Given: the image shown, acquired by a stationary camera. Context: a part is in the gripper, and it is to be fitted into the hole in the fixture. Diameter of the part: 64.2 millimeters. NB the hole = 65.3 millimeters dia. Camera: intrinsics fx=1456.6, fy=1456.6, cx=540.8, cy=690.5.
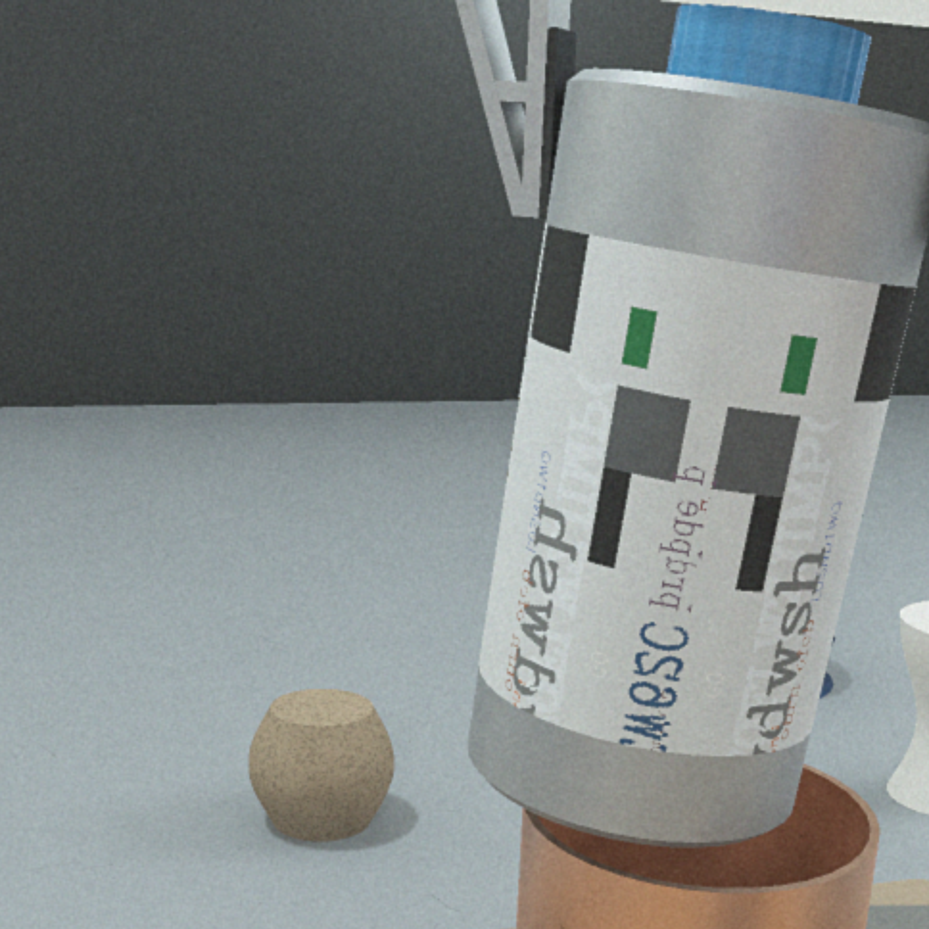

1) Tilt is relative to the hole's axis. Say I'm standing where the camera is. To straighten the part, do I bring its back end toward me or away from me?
Toward
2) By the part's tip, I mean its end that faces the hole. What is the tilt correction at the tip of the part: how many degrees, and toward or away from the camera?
2° away from the camera
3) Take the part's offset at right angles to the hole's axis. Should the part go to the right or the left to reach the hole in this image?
The right
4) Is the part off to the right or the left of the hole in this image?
The left
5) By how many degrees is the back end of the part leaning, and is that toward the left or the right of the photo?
6°, toward the right.
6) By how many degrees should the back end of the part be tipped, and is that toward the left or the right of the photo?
6°, toward the left.
